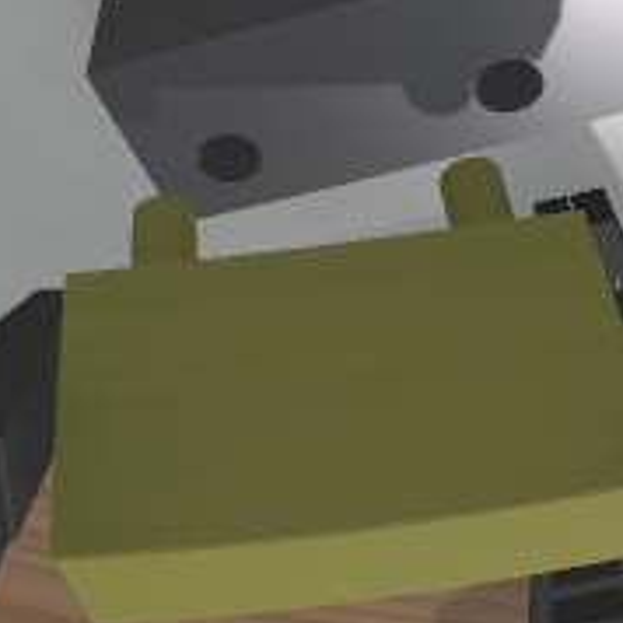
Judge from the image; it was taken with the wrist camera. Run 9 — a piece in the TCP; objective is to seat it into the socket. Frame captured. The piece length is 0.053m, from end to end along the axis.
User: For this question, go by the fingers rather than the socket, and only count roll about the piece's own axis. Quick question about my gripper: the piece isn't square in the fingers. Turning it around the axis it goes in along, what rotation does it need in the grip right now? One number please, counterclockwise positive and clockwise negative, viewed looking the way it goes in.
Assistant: -3.6°
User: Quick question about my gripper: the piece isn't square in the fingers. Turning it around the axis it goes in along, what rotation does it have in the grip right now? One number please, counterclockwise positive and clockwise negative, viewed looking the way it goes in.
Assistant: 3.6°
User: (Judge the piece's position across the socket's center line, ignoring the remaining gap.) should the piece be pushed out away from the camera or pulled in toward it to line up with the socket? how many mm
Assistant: pulled in toward the camera, 2 mm
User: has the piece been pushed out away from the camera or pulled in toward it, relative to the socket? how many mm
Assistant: pushed out away from the camera, 2 mm
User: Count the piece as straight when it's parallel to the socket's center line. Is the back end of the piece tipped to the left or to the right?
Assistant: right
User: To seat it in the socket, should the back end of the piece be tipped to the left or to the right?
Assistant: left
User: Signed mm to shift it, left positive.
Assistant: -7 mm
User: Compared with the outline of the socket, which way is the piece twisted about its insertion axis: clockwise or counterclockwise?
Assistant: It's twisted clockwise.
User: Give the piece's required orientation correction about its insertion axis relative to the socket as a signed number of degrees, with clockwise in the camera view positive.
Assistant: -14.5°
